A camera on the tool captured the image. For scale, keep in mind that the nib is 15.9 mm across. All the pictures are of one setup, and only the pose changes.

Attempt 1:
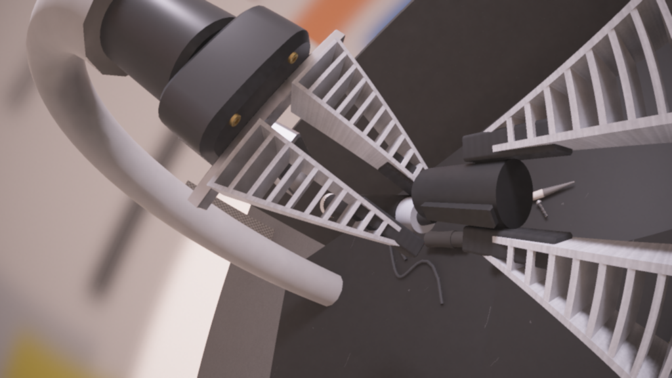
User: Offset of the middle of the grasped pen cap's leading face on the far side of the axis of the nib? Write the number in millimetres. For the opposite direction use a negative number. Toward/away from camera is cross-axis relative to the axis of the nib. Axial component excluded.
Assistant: -2.7

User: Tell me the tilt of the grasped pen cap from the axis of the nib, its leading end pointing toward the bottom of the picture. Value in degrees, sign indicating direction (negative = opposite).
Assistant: 0

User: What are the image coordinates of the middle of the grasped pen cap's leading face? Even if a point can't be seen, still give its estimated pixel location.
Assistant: (431,193)

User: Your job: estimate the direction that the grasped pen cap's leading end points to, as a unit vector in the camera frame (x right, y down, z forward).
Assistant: [-0.34, 0.01, 0.94]

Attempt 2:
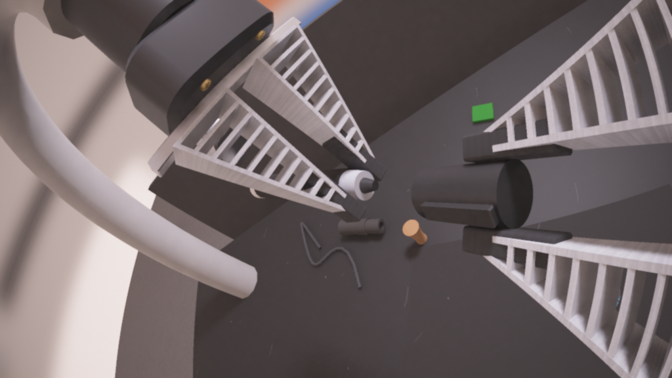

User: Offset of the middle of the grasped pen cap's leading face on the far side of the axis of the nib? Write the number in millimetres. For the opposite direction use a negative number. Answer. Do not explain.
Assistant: -0.1

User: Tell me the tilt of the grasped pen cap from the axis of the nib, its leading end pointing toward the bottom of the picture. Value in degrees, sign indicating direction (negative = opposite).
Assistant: 1

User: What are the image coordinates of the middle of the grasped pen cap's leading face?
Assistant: (431,193)

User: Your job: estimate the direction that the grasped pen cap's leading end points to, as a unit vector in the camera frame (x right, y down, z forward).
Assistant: [-0.35, 0.01, 0.94]

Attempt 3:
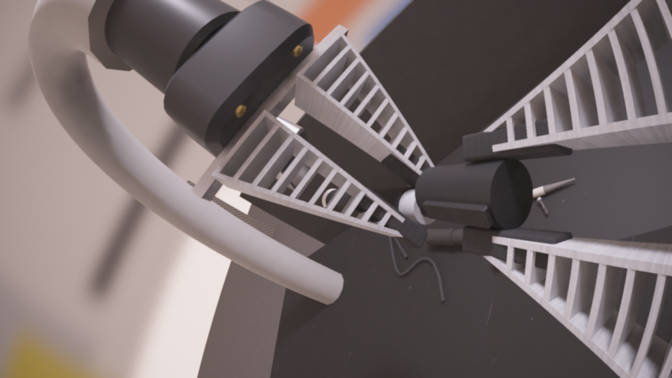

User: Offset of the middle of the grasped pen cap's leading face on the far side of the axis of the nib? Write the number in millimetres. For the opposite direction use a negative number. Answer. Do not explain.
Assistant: -2.1

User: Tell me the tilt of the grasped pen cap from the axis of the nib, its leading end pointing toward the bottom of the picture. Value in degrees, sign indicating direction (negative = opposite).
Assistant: -1

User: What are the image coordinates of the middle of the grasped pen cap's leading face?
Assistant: (435,192)

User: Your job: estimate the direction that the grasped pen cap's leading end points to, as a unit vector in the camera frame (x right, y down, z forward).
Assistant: [-0.26, -0.01, 0.97]

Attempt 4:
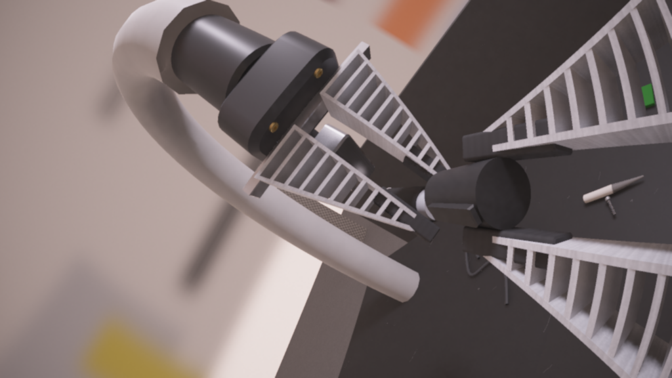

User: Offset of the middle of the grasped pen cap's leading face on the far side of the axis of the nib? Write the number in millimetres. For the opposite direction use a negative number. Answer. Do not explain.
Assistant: -2.5

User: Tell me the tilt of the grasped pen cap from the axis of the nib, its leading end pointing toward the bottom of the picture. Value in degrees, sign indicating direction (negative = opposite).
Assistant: 1

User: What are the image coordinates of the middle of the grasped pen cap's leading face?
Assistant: (446,195)

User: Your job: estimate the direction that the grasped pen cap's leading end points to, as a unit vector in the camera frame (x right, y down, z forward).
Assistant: [-0.04, 0.04, 1.00]

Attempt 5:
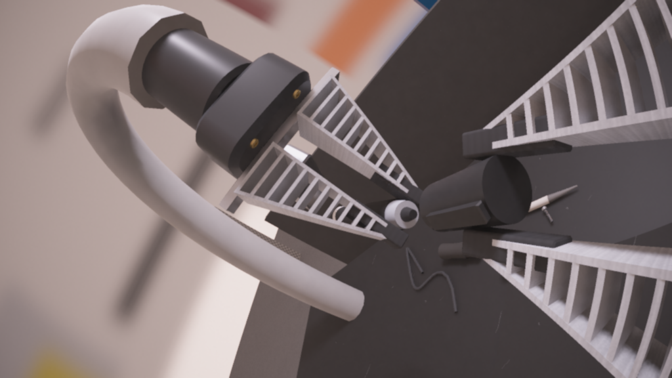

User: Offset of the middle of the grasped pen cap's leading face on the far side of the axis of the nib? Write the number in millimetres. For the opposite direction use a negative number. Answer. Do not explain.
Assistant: -3.0

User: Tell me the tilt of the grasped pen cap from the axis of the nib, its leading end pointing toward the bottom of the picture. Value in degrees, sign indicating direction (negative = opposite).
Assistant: 5

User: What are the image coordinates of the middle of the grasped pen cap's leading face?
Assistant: (441,206)

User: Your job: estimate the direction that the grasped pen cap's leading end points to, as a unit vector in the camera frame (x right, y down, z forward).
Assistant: [-0.15, 0.18, 0.97]

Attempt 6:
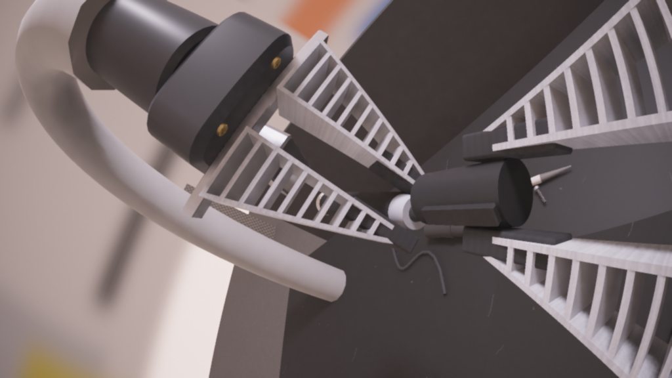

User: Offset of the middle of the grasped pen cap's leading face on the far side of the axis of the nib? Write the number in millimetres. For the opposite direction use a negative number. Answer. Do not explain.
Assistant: -0.9

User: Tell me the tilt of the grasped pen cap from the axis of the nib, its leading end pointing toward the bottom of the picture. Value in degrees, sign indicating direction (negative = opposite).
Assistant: 4

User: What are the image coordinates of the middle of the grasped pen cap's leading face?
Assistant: (429,198)

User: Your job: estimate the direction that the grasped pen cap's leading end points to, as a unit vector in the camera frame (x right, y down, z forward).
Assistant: [-0.37, 0.08, 0.93]

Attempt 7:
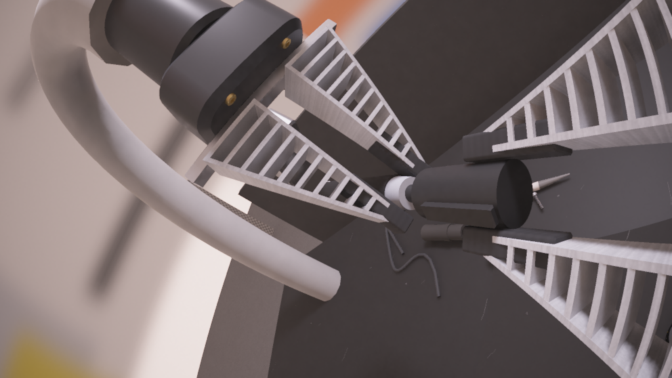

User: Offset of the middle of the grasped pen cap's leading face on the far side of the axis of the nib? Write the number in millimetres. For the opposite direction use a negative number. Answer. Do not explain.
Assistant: 0.0

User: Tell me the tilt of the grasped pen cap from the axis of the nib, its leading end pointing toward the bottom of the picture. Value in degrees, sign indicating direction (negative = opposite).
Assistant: 0

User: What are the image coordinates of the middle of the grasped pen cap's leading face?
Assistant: (431,193)

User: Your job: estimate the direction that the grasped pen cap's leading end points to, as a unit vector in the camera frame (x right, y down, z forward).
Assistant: [-0.35, 0.01, 0.94]

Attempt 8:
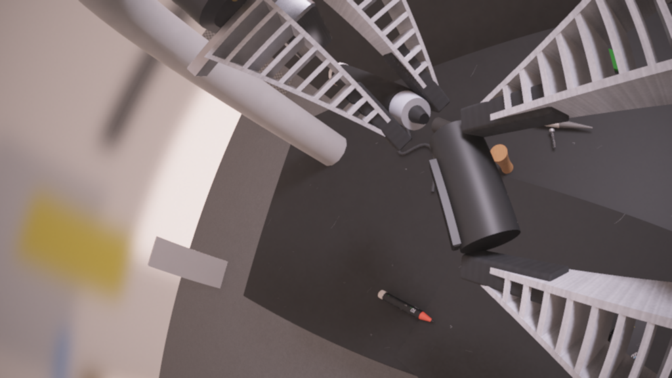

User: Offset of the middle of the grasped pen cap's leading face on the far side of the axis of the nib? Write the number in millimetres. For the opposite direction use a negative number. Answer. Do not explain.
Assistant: 5.0

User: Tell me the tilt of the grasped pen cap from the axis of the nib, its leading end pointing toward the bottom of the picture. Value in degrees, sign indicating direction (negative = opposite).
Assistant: -30

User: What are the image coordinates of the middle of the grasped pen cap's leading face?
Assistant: (454,137)

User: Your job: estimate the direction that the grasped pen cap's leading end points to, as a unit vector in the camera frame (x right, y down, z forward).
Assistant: [-0.10, -0.87, 0.49]
